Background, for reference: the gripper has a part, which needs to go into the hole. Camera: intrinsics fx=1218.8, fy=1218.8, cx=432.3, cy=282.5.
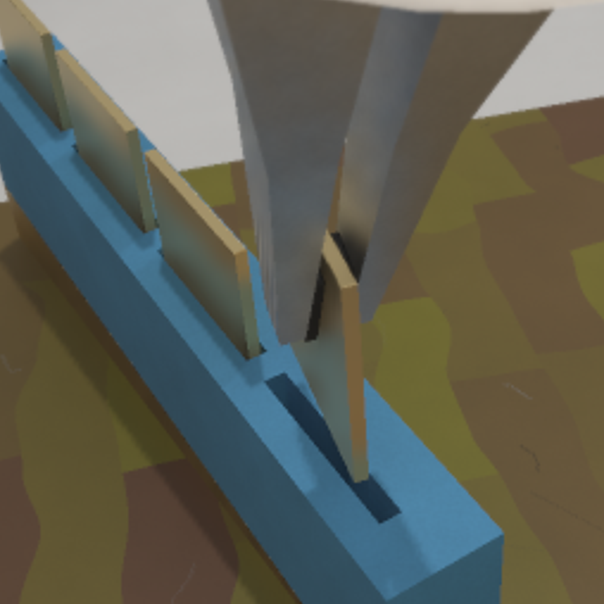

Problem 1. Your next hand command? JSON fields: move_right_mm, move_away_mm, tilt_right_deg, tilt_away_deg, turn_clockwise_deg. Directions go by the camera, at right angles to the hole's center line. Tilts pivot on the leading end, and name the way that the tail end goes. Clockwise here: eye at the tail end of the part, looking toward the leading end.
{"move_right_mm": 0.3, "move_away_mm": -0.6, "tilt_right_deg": 0, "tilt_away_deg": 0, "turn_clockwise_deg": -12}
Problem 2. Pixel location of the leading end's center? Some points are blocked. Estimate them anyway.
(324, 401)
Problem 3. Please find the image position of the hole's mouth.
(329, 443)
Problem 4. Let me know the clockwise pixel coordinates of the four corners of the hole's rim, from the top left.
(263, 381), (284, 371), (402, 512), (379, 524)
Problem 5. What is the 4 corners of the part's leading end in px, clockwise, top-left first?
(284, 332), (297, 329), (369, 479), (354, 484)
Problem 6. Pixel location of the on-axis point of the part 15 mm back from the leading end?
(318, 343)
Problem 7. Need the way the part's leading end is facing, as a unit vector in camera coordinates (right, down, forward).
[0.00, 0.75, 0.66]
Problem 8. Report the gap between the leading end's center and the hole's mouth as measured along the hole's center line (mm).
11.0 mm
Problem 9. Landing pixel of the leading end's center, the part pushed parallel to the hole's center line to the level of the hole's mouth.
(327, 441)
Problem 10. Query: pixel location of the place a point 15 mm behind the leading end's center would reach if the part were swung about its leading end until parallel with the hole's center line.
(318, 343)
